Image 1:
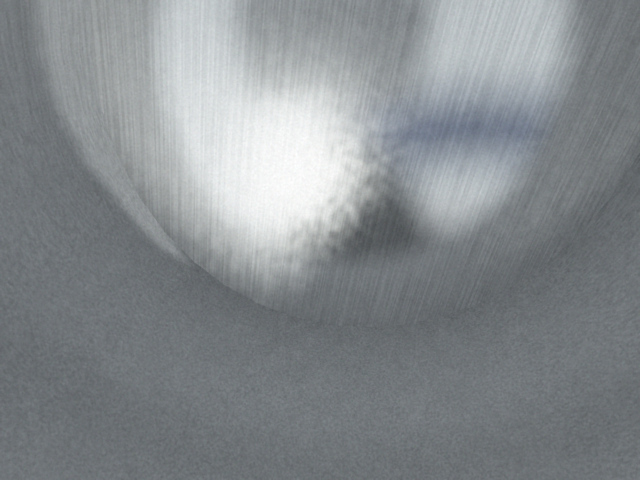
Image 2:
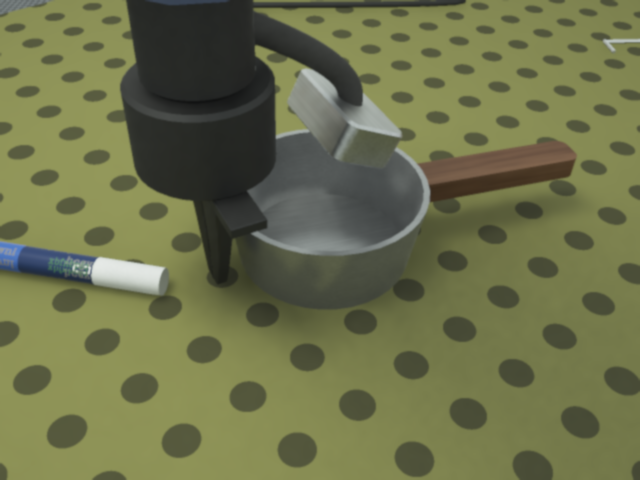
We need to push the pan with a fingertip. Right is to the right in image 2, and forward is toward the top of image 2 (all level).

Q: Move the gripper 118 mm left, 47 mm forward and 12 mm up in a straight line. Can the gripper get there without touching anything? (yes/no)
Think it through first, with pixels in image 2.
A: Path of the gripper's tip: [217, 276] to [34, 204]
Height above the table: 7 mm to 19 mm
Nothing is in the way.
Answer: yes
